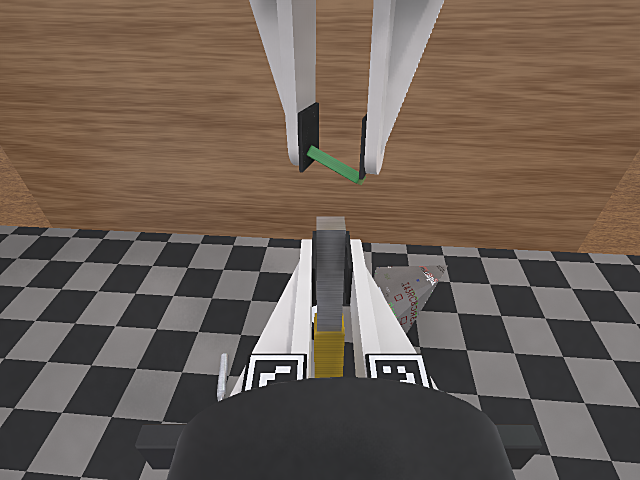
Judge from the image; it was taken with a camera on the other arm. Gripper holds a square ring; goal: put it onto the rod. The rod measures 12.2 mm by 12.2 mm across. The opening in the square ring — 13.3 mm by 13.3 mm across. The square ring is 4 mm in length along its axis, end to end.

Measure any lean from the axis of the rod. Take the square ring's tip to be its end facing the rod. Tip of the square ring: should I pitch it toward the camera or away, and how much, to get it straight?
Away, 19°
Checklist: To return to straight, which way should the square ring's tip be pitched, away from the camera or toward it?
The tip should be pitched 19° away from the camera.
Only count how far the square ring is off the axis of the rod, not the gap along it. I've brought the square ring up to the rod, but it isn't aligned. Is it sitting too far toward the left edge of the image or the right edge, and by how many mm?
The right edge, 1 mm
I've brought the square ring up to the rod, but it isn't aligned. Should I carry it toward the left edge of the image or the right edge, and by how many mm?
The left edge, 1 mm
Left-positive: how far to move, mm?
1 mm
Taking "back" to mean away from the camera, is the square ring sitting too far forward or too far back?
too far back
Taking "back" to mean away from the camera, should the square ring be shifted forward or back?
forward
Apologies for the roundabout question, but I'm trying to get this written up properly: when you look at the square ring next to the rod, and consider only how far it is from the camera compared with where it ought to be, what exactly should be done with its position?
Move it closer to the camera
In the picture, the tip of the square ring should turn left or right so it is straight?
right
